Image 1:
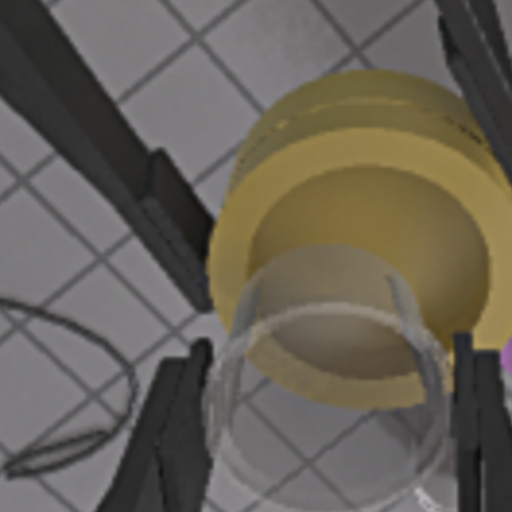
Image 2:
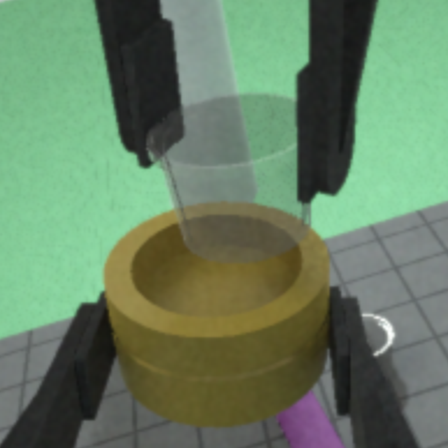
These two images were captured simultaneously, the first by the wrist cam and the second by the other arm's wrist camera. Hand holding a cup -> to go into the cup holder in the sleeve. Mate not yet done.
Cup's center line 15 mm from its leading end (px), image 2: (236, 156)
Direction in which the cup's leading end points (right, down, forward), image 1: [-0.09, -0.43, 0.90]
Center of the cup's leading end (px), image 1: (326, 326)
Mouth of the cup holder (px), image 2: (216, 261)
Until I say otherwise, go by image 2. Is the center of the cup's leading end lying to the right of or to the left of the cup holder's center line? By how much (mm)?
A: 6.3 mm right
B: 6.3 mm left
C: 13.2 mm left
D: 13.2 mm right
A
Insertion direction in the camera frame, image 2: [0.03, 0.84, 0.54]
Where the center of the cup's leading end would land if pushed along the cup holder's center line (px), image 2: (248, 259)
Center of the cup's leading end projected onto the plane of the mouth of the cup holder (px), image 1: (329, 296)
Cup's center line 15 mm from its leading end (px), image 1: (329, 388)
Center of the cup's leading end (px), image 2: (247, 225)
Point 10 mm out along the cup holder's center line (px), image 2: (213, 218)
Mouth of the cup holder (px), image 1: (369, 277)
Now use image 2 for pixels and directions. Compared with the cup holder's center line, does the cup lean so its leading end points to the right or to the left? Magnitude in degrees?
Right, 5°
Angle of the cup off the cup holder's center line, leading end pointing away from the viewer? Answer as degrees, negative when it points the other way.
-2
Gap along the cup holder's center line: 8.0 mm
